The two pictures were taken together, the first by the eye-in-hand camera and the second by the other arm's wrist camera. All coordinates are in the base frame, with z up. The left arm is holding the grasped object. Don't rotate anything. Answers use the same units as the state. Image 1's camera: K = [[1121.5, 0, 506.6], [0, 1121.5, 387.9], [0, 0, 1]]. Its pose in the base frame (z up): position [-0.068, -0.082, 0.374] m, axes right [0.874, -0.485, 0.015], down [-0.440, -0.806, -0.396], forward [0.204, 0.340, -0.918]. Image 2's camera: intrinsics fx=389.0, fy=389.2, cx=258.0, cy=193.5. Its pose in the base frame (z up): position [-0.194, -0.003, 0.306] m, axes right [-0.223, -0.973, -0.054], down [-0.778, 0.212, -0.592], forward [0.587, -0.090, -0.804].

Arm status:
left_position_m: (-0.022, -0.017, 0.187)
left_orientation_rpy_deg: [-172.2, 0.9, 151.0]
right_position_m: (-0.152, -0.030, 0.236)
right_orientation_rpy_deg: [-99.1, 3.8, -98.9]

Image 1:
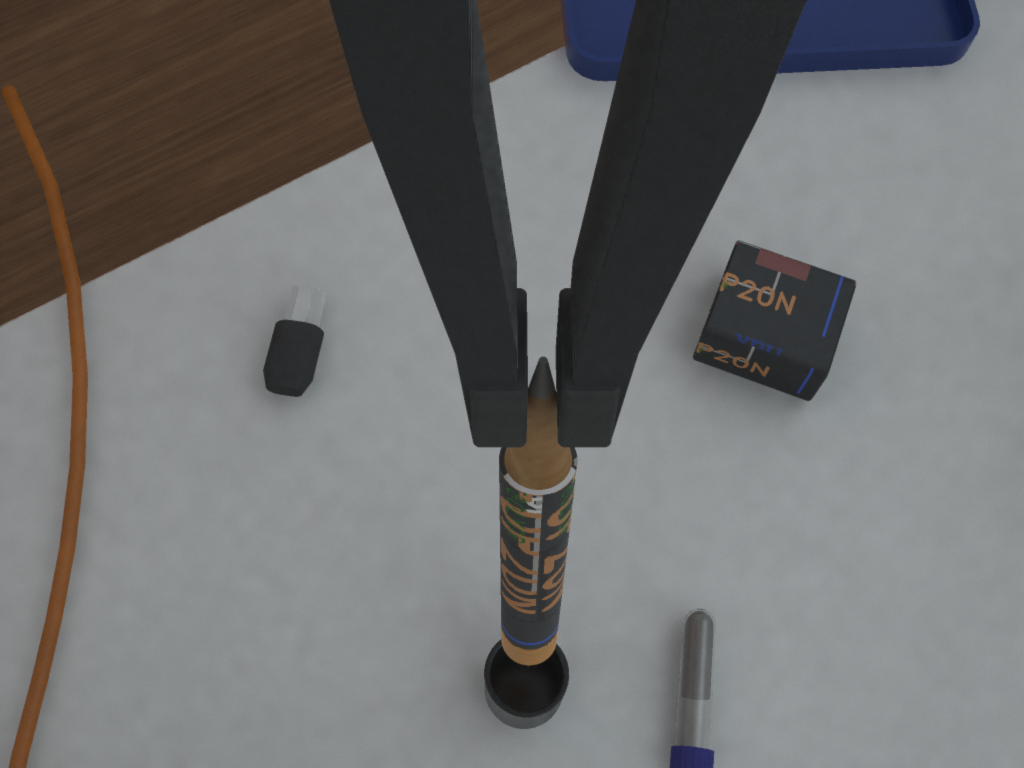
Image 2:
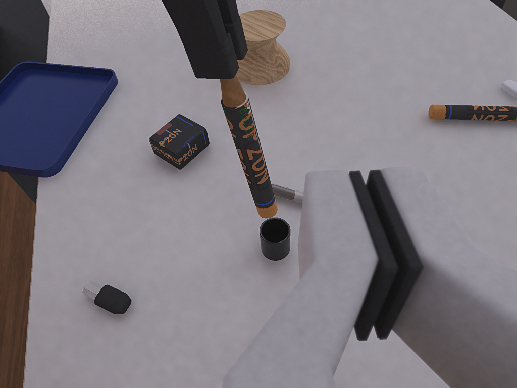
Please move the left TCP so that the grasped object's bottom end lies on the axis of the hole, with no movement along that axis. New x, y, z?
(-0.024, -0.021, 0.187)

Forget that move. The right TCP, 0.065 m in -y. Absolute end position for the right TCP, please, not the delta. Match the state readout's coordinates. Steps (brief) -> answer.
Now at (-0.152, -0.030, 0.236)
Move by (0.000, -0.065, 0.000)
x: -0.152 + 0.000 = -0.152
y: -0.030 - 0.065 = -0.095
z: 0.236 + 0.000 = 0.236
Answer: (-0.152, -0.095, 0.236)

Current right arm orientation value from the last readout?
[-99.1, 3.8, -98.9]
